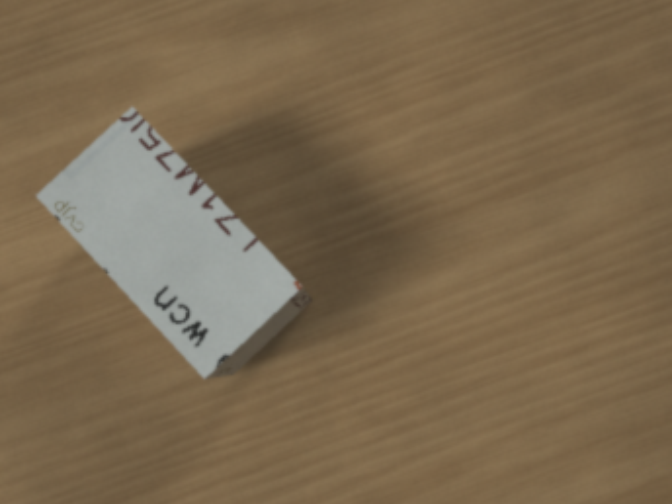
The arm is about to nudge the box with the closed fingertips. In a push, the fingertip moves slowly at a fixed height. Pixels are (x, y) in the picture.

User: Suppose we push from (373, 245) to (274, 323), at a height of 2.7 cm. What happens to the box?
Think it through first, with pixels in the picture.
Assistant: In the picture, it goes mostly left.
The center of mass is at (187, 252). Projected to the push's height, it's at (182, 249).
The push's line passes below the center of mass.
Pushing left, below the center of mass, turns it clockwise.
Answer: It slides, and turns clockwise by about 25° (seen from above).
